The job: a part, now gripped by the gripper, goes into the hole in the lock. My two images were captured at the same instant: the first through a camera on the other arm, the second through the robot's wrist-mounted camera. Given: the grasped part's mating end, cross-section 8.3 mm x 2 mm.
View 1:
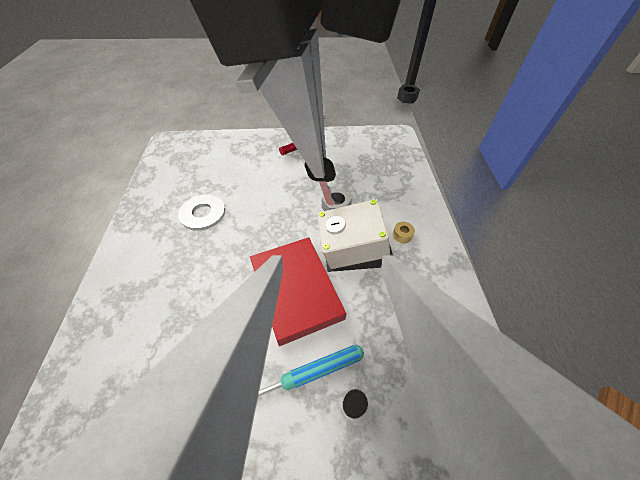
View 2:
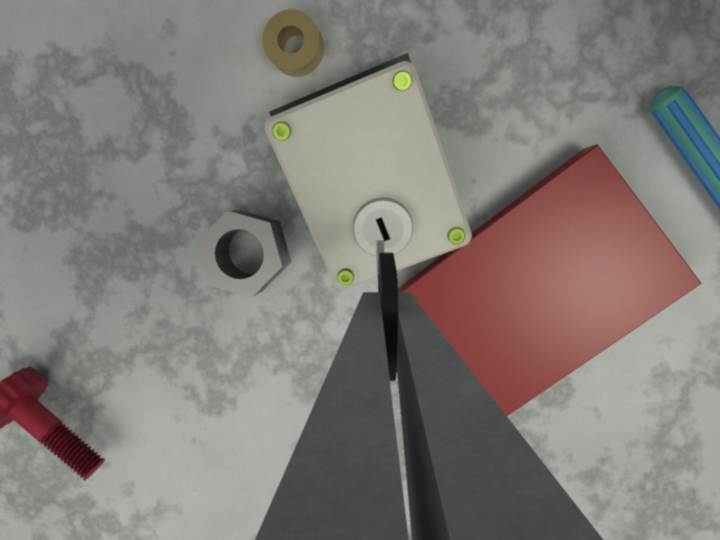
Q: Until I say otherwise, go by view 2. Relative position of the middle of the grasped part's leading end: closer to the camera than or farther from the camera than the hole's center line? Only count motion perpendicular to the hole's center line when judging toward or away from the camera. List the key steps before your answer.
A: View 2: tip at [379, 250], hole at [383, 229]
View 1: tip at [331, 204], hole at [335, 223]
Let g be the gap along the axis, d the offset away from view 2's camera, and s the offset to the right in view 2
s ≈ -1.8 mm
In view 2 it looks 6.0 mm out along the axis: 0.27 g + 0.96 d + 0.02 s = 6.0
In view 1 it looks 18.4 mm out along the axis: 0.63 g + 0.28 d - 0.72 s = 18.4
Solving: g = 27.8 mm, d = -1.5 mm
Final answer: Closer

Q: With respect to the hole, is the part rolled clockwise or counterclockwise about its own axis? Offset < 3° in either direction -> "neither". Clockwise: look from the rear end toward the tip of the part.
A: Clockwise
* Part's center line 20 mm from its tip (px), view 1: [326, 190]
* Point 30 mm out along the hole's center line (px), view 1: [329, 204]
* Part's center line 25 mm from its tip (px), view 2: [383, 281]
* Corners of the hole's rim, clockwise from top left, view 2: [375, 219], [381, 216], [390, 239], [384, 241]
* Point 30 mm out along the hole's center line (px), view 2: [386, 257]
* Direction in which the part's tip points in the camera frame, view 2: [0.00, -0.34, 0.94]
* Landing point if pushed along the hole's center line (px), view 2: [377, 225]
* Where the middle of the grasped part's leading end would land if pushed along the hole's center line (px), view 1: [337, 222]
